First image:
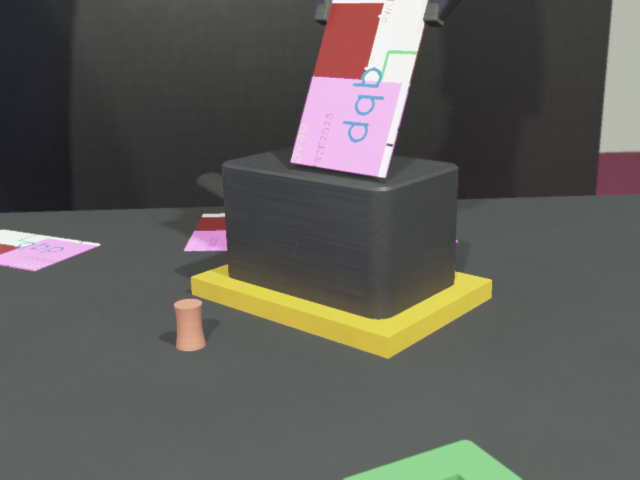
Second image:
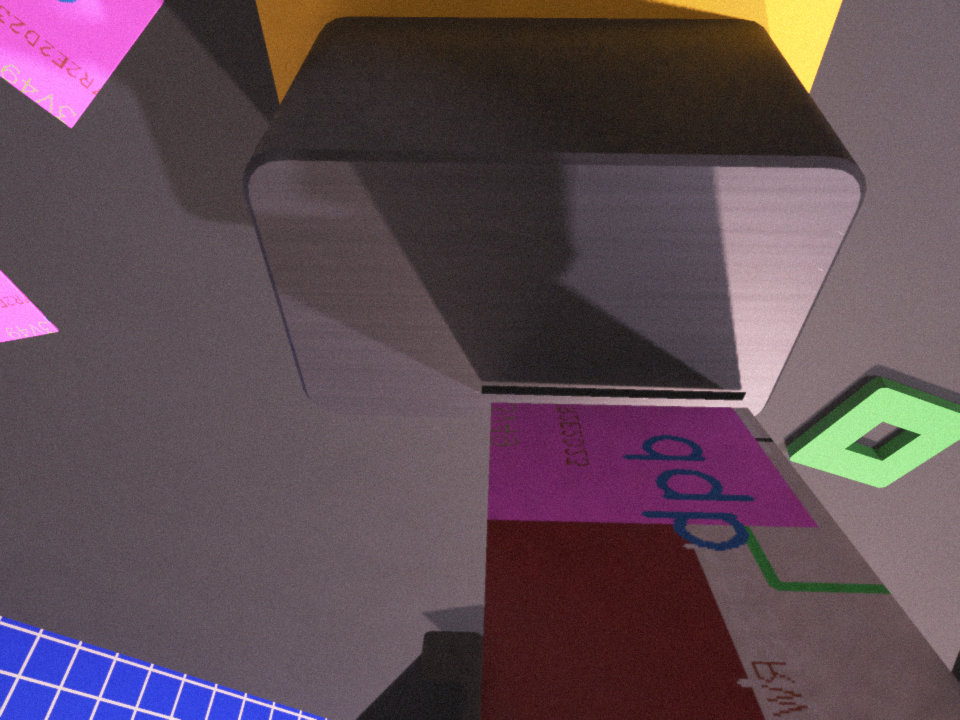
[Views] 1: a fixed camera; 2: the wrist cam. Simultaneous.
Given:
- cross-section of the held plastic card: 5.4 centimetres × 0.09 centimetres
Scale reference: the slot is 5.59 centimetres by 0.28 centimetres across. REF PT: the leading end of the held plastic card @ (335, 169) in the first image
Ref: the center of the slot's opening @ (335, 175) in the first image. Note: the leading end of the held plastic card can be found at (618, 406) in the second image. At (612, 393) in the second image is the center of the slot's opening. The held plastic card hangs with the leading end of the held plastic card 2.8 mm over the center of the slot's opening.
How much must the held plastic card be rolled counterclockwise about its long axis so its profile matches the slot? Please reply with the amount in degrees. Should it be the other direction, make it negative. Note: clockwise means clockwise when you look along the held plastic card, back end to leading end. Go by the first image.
0
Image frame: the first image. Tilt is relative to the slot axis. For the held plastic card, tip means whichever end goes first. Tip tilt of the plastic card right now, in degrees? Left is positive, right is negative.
+15°
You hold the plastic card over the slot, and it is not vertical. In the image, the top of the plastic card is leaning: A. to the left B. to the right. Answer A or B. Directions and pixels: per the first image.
B
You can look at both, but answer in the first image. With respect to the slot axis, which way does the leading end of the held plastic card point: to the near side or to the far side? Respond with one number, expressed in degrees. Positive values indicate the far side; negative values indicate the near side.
-19
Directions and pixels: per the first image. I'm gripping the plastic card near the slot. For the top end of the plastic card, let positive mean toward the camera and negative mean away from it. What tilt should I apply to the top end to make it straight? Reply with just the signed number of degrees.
19
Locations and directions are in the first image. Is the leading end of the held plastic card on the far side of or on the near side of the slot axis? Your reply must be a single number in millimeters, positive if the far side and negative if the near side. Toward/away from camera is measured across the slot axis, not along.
-1.6
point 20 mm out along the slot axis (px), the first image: (334, 130)
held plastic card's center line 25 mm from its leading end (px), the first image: (349, 115)
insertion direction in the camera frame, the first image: [0.02, 0.96, 0.29]
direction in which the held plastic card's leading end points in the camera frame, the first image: [-0.25, 0.97, -0.02]
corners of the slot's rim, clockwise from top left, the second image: (481, 385), (746, 392), (742, 400), (481, 393)
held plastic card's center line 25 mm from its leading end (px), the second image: (641, 469)
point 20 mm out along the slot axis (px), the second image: (622, 471)
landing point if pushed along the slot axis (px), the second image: (617, 396)
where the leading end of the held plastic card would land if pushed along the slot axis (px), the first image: (335, 176)
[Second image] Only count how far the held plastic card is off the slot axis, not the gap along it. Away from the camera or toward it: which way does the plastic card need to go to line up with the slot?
toward
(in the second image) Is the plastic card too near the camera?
No
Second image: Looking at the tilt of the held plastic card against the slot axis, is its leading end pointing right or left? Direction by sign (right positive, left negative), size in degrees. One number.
-6
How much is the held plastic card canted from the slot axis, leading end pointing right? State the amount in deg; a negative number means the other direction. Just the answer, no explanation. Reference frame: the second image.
-6
